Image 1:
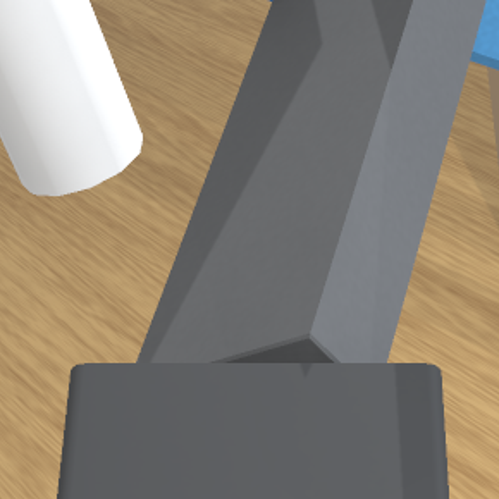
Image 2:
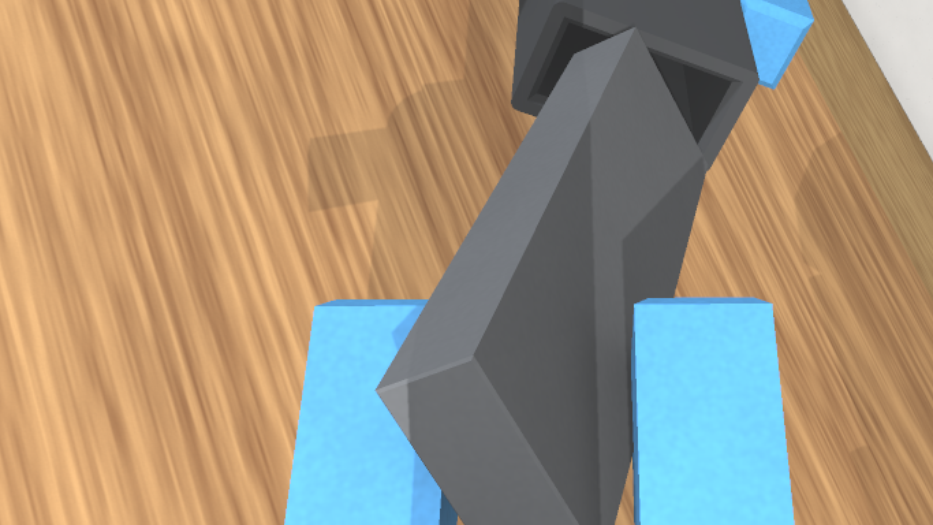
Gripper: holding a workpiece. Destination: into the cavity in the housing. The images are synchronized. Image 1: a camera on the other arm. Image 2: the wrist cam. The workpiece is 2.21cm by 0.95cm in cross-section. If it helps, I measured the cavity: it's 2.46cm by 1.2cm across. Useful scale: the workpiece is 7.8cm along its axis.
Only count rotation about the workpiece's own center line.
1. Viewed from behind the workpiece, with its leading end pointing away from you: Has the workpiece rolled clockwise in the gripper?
no
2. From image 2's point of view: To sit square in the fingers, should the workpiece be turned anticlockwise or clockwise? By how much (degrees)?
28 deg clockwise
